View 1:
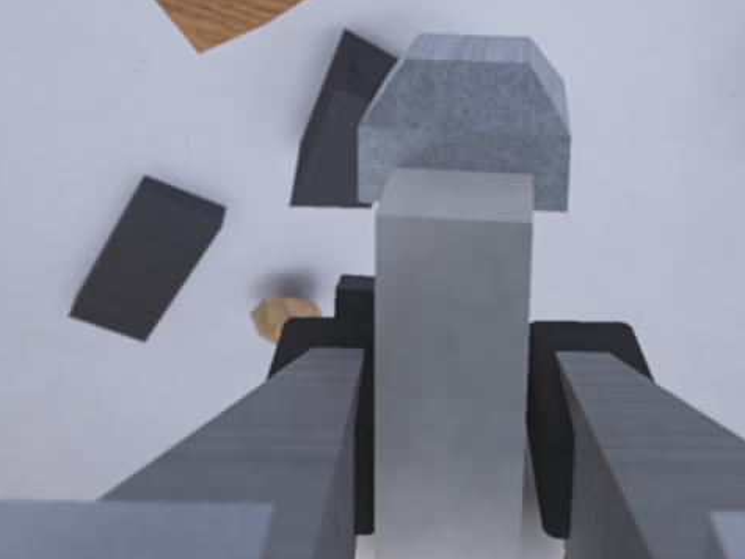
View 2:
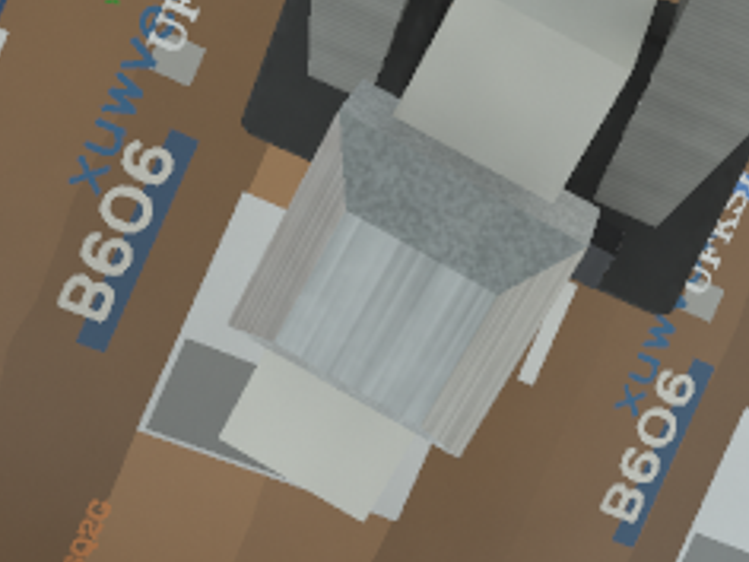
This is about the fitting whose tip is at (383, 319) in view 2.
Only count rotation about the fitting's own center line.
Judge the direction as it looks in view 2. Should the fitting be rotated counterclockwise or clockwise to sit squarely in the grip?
counterclockwise

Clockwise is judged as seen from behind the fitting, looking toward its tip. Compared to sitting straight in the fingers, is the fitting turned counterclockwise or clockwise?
counterclockwise

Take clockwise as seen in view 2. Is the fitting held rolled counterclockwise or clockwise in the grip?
clockwise
